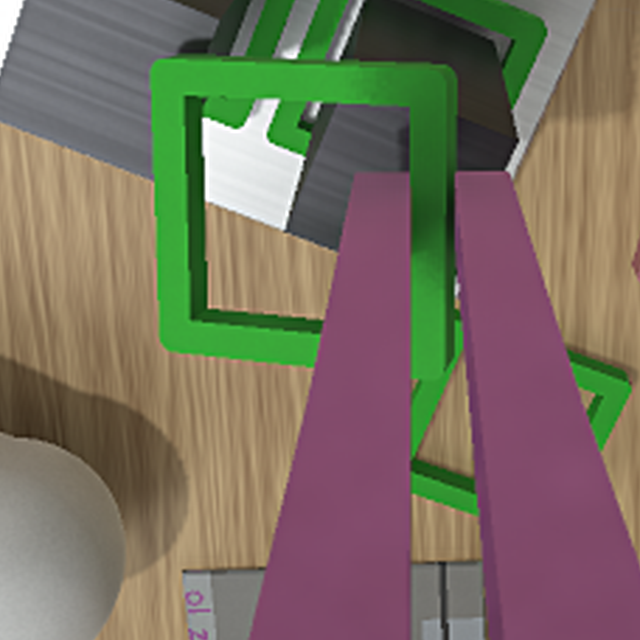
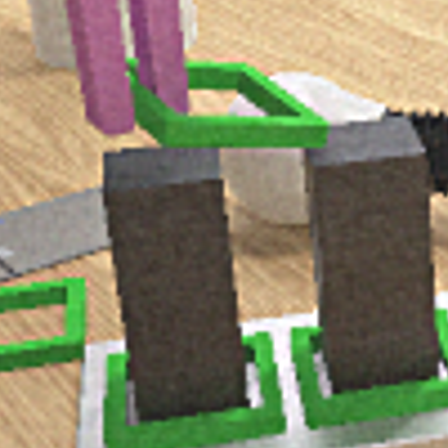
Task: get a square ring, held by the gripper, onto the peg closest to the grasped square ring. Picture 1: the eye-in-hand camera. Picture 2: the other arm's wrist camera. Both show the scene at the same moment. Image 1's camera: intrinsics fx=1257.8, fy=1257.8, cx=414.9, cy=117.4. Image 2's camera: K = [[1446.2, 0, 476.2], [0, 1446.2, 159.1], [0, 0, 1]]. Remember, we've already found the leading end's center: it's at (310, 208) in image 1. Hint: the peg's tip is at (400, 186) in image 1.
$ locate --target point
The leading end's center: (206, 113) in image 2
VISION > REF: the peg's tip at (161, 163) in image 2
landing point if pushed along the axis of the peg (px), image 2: (211, 150)
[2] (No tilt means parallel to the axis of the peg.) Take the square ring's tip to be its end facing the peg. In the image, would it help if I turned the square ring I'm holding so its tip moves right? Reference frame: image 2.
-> Yes
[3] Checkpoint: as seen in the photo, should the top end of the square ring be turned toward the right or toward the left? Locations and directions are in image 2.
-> left
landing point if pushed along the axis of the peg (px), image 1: (316, 185)
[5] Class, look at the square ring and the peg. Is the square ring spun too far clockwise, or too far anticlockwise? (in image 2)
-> anticlockwise
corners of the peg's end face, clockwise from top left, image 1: (350, 72), (519, 140), (447, 295), (283, 231)
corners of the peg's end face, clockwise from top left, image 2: (104, 151), (216, 137), (222, 177), (101, 192)
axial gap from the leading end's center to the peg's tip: 9 mm
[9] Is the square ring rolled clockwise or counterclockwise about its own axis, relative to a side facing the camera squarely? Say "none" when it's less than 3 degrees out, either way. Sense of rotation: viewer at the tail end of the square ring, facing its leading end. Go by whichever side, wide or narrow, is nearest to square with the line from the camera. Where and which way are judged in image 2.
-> counterclockwise
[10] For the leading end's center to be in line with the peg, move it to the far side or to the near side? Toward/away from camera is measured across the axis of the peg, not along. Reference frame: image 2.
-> near side
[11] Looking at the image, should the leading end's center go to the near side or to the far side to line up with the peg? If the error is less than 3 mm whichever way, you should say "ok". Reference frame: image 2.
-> near side
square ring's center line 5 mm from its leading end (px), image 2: (210, 91)
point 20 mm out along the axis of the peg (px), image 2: (149, 74)
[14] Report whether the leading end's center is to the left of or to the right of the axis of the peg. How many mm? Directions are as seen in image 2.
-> right, 11 mm
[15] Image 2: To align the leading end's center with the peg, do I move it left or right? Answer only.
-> left
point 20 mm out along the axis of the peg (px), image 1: (397, 243)
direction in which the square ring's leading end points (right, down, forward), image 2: [-0.24, 0.92, 0.30]
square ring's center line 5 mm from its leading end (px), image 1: (296, 217)
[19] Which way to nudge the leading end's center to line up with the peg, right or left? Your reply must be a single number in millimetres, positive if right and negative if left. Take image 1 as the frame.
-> +11
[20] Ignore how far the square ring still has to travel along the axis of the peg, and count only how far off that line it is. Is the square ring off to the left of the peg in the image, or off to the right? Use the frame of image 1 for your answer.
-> It's off to the left.
